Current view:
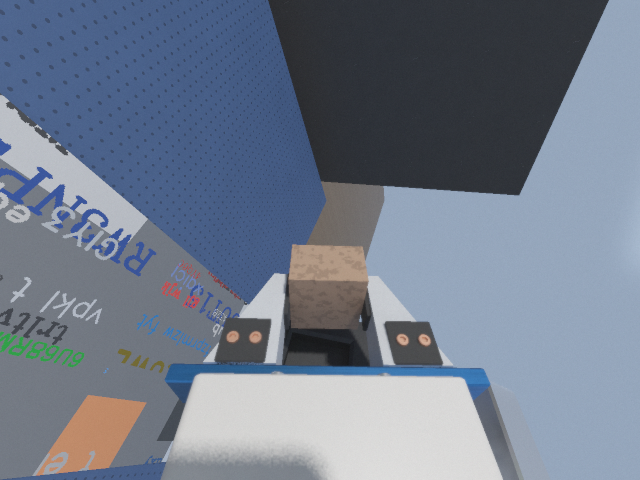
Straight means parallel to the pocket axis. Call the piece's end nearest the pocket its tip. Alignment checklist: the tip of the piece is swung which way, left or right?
right
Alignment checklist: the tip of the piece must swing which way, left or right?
left
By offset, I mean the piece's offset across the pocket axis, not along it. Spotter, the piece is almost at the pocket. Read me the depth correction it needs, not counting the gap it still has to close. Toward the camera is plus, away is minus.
+12 mm
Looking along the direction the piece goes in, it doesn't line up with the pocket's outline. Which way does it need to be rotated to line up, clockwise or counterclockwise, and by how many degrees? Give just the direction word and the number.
clockwise 10
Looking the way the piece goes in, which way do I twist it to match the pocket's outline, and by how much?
Clockwise, 10°
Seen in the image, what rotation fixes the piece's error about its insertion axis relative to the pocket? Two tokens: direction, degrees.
clockwise 10
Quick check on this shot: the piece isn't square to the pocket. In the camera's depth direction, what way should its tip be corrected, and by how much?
Toward the camera, 3°
